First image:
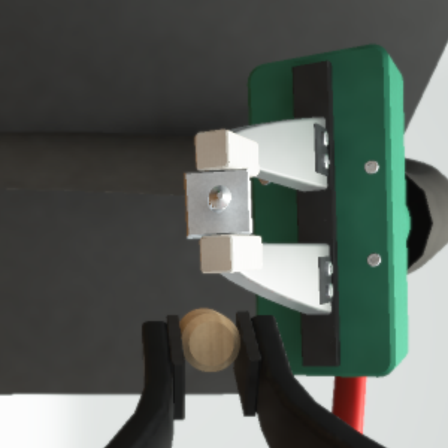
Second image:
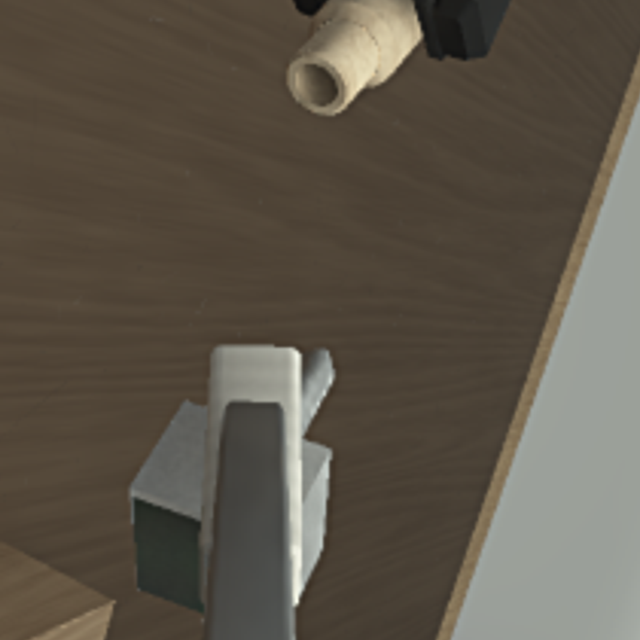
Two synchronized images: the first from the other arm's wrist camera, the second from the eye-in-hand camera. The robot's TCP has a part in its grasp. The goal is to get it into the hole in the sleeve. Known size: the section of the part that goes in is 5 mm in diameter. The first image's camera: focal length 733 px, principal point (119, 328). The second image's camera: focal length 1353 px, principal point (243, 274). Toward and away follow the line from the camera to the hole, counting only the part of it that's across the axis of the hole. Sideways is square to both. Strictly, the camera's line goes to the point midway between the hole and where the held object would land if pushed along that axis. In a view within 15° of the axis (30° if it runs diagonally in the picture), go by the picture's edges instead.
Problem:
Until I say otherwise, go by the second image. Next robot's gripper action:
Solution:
Tilt the part's tail end 5 degrees to the left and 3 degrees away from the viewer, pivoting on its tip. Shift the part 19.1 mm to the left and 23.1 mm toward the viewer. Then slide it straight in.
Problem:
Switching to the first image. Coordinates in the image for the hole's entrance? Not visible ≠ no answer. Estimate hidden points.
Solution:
(198, 330)
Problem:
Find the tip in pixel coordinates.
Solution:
(220, 195)
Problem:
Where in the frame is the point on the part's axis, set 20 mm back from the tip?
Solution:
(217, 202)
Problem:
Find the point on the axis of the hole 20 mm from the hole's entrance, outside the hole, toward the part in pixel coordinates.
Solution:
(191, 323)
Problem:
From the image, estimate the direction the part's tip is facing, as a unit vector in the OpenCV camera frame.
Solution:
[-0.11, 0.09, -0.99]
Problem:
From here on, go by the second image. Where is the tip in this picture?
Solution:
(323, 352)
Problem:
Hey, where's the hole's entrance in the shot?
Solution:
(316, 85)
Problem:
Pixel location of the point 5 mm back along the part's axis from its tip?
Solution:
(307, 380)
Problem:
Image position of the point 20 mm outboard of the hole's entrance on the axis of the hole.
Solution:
(226, 185)
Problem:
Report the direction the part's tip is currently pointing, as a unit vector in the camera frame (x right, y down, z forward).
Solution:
[0.40, -0.60, 0.69]
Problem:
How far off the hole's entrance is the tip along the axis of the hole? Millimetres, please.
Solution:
9.5 mm
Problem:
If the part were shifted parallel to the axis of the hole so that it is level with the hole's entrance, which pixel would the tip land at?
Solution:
(357, 303)
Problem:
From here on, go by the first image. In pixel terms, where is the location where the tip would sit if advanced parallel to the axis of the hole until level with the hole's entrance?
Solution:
(225, 191)
